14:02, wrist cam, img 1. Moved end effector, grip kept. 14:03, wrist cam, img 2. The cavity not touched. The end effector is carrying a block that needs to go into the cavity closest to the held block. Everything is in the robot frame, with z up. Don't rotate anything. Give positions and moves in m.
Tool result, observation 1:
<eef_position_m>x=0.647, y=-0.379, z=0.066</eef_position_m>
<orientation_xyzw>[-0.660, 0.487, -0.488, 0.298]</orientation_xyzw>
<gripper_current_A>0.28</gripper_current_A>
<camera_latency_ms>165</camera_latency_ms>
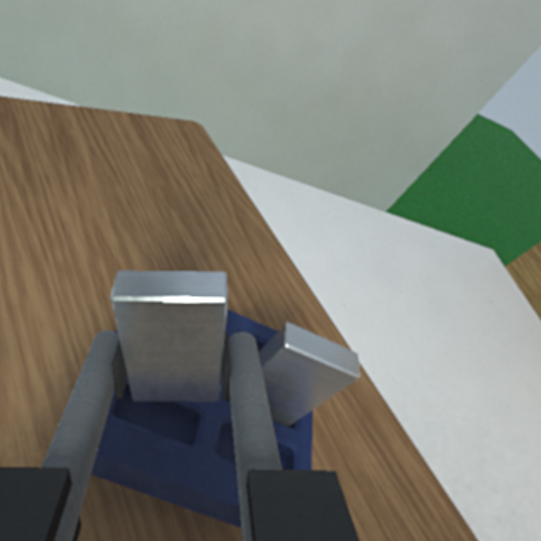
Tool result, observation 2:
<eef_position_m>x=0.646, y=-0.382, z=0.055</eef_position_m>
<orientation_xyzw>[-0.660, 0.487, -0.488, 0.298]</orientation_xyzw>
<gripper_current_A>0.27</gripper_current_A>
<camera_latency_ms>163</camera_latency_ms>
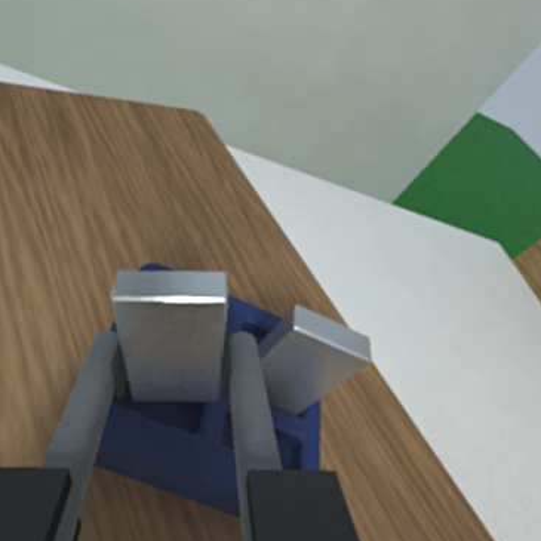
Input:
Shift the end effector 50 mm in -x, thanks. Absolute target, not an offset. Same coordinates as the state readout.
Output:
x=0.596, y=-0.382, z=0.055
